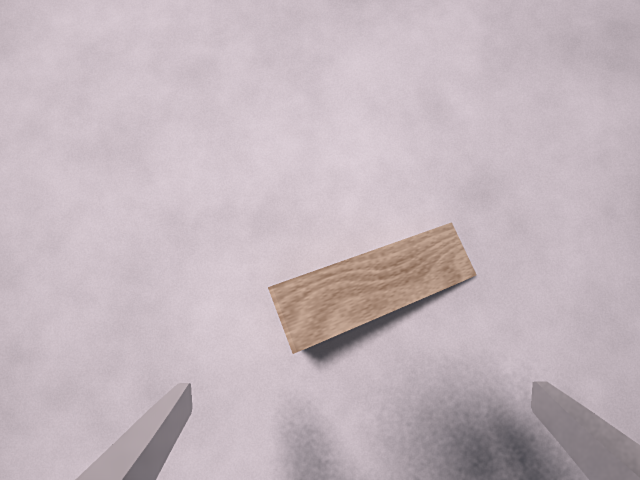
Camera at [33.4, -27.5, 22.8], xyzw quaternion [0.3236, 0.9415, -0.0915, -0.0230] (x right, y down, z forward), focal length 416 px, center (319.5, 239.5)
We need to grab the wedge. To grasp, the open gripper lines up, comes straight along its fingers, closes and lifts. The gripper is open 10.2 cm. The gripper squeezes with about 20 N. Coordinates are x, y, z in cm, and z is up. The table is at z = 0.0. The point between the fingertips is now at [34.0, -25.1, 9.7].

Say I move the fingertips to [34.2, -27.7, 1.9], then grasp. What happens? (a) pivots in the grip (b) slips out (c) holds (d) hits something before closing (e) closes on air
b

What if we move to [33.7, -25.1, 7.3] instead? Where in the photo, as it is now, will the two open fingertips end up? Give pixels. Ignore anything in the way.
[217, 380] and [503, 378]

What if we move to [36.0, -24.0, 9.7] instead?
[155, 471] and [505, 471]

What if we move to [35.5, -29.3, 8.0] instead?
[102, 315] and [392, 313]

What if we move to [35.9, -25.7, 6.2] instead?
[169, 397] and [437, 396]

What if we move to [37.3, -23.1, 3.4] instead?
[198, 456] and [434, 455]
